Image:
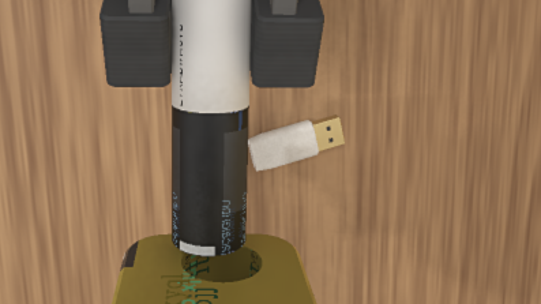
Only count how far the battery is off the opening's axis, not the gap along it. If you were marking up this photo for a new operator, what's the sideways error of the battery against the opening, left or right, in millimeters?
Left, 2 mm

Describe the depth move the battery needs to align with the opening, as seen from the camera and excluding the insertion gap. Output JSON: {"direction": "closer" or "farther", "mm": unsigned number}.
{"direction": "closer", "mm": 7}
